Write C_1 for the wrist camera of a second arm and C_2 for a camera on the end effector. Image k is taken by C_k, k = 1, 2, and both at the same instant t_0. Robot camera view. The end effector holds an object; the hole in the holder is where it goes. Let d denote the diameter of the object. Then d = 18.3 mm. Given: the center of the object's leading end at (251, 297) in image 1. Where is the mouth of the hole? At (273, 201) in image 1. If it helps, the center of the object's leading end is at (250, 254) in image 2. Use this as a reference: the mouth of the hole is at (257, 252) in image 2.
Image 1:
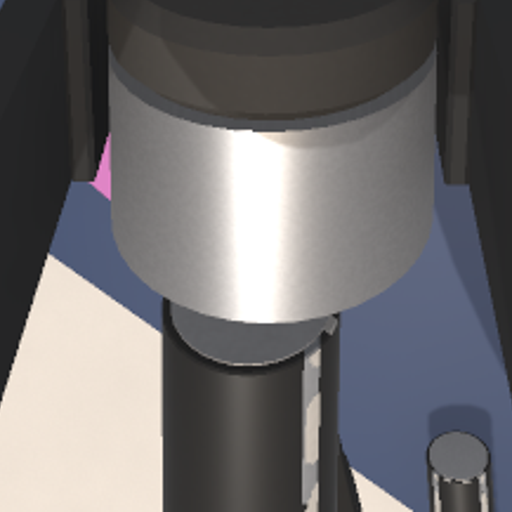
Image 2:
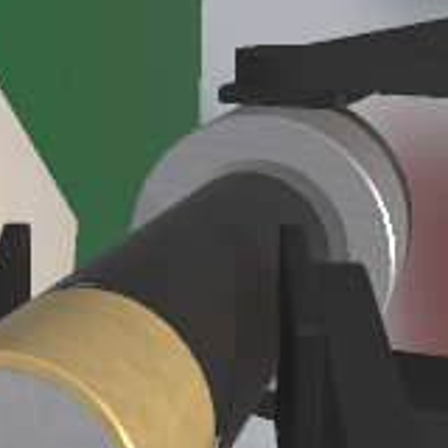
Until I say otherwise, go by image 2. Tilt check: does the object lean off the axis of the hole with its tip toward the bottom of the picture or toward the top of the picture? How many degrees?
0 degrees
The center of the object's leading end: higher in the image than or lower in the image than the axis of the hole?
Higher
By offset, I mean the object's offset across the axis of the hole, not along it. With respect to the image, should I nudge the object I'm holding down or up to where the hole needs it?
down
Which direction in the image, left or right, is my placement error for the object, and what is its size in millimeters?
Right, 1.2 mm
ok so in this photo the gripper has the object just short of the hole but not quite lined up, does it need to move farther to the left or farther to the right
farther to the left
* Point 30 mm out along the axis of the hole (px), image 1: (272, 464)
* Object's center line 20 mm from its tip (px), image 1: (250, 470)
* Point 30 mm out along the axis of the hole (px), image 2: (191, 327)
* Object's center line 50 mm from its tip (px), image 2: (91, 419)
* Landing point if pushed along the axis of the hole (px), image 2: (267, 234)
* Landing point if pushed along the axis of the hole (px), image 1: (251, 209)
